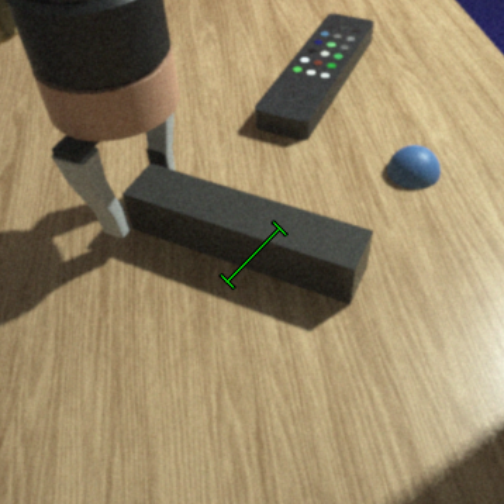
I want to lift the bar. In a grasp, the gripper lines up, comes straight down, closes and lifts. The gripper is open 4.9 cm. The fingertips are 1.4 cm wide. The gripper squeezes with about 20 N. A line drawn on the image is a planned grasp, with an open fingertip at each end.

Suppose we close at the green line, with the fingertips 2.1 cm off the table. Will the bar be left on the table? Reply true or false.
true
